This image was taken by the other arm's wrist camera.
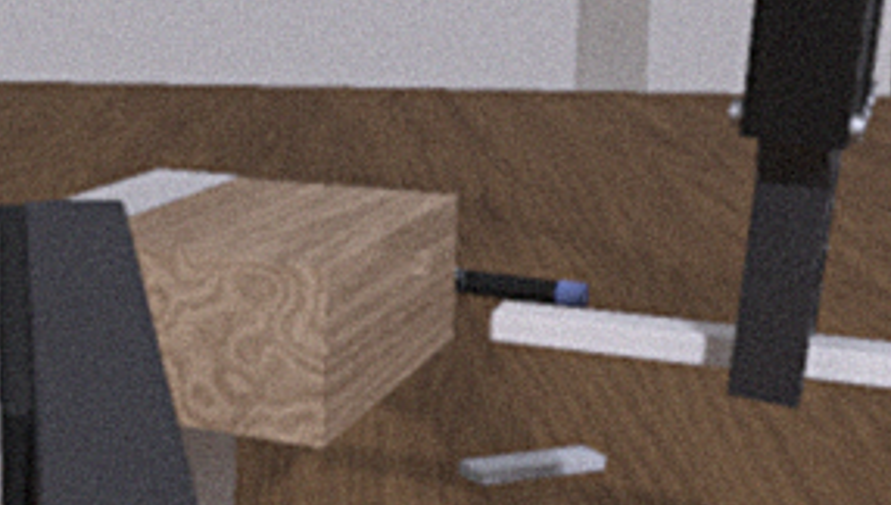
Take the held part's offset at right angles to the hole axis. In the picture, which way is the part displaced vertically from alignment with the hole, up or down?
Down
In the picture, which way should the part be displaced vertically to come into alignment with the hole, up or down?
Up
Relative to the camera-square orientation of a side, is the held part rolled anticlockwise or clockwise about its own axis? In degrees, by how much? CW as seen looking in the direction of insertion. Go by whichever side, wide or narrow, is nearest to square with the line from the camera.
Hard to tell from this view: somewhere between 3 degrees anticlockwise and 31 degrees anticlockwise. A closer look or another angle would help.
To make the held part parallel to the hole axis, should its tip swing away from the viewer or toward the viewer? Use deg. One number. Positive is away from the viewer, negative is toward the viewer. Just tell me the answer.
0
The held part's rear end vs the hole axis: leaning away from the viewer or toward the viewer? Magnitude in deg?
0 degrees
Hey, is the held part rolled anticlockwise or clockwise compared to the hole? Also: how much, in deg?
Hard to tell from this view: probably between 12 degrees clockwise and 16 degrees anticlockwise. A closer look or another angle would help.
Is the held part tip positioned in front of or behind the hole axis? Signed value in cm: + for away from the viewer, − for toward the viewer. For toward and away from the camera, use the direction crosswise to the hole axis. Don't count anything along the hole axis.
0.16
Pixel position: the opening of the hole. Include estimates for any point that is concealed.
(420, 265)
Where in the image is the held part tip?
(496, 320)
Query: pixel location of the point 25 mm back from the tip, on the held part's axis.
(647, 337)
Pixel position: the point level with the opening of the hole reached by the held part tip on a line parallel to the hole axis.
(419, 311)
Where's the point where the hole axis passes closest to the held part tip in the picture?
(498, 273)
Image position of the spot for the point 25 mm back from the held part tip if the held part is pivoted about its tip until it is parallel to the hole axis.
(647, 337)
